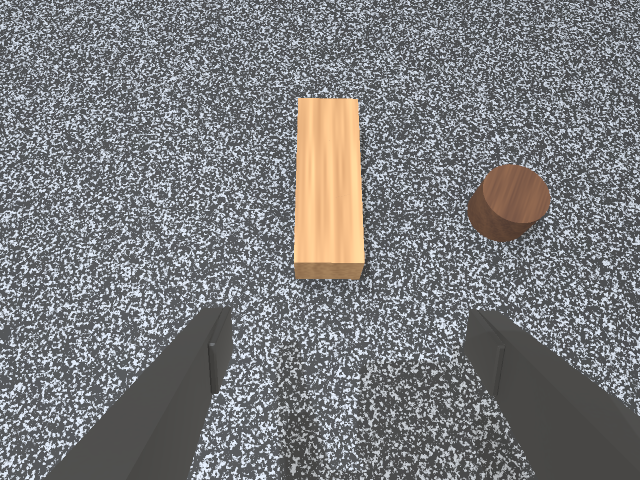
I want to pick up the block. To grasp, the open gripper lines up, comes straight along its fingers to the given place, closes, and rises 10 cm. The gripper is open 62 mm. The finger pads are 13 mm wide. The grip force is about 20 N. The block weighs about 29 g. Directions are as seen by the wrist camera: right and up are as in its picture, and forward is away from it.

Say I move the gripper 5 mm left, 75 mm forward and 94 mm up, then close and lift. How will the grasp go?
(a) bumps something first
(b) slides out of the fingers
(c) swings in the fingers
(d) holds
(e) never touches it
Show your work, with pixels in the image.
Open fingertips: (256, 77) and (397, 80)
Their height above the table: 36 mm
Way in: clear.
Between the pads: nothing. They close 16 mm to the side of it.
Answer: e
